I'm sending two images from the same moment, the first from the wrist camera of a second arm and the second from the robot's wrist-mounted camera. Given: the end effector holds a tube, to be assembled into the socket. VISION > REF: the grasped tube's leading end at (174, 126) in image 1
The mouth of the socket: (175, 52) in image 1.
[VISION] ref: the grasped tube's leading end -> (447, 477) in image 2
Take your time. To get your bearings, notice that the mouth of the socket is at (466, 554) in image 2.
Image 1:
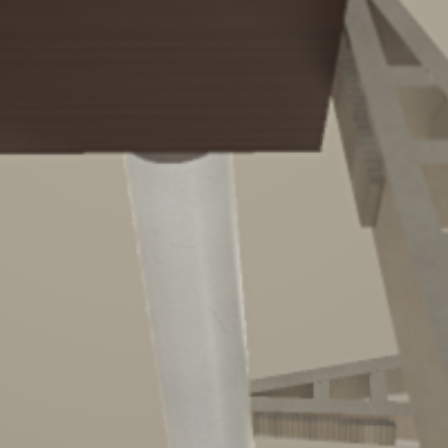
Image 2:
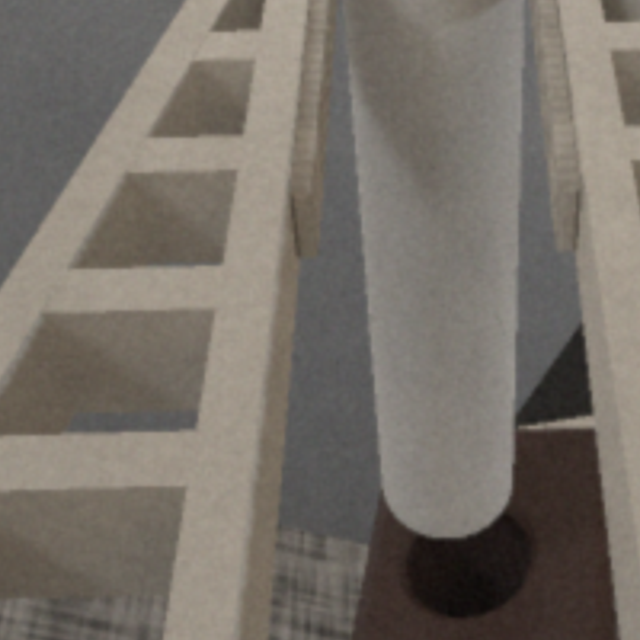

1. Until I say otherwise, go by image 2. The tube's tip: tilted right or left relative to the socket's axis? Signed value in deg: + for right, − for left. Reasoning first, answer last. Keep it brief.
Tip at (447, 477)
50 mm back along its center line: (439, 206)
If it were straight, that would be at (366, 175)
The difference has a component of 61.1 px right
At about 9.36 px/mm, that's 61.1 / 9.36 = 6.5 mm
Its back end leans asin(6.5 / 50) = 7° that way, so its tip points left
=> -7

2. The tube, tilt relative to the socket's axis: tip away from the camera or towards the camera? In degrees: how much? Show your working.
If it were straight, the tube would be seen about 40° from end-on
It's seen about 32° from end-on
Its back end leans 40 - 32 = 8° towards the camera, so its tip points away from the camera
=> Away, 8°

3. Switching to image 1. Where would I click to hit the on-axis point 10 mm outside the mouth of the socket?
(175, 101)

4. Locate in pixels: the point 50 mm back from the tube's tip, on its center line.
(199, 343)

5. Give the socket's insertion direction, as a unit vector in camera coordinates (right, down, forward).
[0.00, -0.74, -0.67]

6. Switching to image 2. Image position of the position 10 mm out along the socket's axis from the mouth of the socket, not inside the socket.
(453, 505)

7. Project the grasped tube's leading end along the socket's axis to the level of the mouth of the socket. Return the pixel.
(467, 554)

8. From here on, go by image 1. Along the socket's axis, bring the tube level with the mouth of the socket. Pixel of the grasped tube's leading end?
(175, 53)

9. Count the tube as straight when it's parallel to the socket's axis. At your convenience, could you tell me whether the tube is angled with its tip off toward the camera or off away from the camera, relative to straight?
Away
